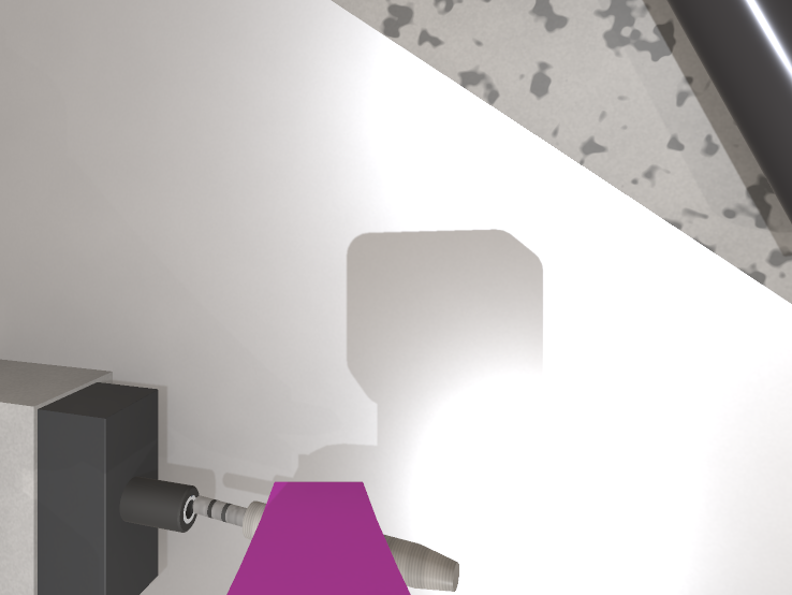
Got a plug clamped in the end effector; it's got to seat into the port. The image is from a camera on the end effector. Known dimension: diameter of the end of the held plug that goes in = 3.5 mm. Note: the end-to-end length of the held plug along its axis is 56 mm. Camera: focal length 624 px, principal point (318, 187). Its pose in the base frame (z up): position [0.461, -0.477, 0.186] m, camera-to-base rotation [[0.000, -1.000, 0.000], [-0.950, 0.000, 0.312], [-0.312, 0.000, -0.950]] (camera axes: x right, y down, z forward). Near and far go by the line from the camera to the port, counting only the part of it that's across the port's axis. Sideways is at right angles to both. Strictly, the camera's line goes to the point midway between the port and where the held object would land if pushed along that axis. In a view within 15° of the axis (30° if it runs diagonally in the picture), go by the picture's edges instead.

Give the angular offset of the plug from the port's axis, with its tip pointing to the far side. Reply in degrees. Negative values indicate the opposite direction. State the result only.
+7
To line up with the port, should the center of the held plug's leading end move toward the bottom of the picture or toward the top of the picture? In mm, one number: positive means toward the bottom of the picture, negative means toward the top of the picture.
+1.2
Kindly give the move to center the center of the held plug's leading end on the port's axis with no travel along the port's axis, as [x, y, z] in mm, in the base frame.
[-4.1, 0.0, -4.8]
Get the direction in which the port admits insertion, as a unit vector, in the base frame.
[0.00, 1.00, 0.00]
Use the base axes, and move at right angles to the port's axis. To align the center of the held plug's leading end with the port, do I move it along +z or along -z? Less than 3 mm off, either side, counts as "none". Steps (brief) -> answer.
Move toward the bottom of the picture ≈ 1.2 mm, along [-0.87, 0.00, 0.50]
Move to the far side ≈ 6.2 mm, along [-0.50, 0.00, -0.87]
z: 1.2 × 0.5 + 6.2 × -0.87 = -4.8 mm
So: -z
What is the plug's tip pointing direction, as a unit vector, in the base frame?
[0.00, 0.99, -0.15]
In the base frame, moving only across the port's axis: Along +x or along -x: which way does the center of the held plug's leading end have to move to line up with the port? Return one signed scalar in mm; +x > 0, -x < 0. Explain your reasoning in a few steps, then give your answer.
Move toward the bottom of the picture ≈ 1.2 mm, along [-0.87, 0.00, 0.50]
Move to the far side ≈ 6.2 mm, along [-0.50, 0.00, -0.87]
x: 1.2 × -0.87 + 6.2 × -0.5 = -4.1 mm
So: -4.1
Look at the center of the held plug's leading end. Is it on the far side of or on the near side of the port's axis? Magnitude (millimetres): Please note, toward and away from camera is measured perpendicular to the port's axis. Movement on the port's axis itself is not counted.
6.2 mm to the near side
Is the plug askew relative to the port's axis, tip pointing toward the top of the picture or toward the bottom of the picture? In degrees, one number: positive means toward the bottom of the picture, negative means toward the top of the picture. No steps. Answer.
-4
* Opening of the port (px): (190, 509)
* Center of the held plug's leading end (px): (196, 503)
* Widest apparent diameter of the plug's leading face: 13 px
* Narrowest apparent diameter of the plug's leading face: 6 px
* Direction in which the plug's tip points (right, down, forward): [-0.89, 0.00, 0.45]
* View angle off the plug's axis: 57 deg
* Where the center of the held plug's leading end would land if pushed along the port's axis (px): (178, 500)
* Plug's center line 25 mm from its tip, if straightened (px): (306, 523)
